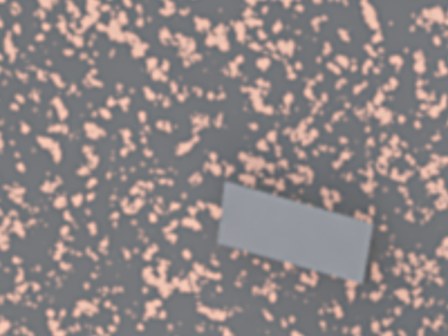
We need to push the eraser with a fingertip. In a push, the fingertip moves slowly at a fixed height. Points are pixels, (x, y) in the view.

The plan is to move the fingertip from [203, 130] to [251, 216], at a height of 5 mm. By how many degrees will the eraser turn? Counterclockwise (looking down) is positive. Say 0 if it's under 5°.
36
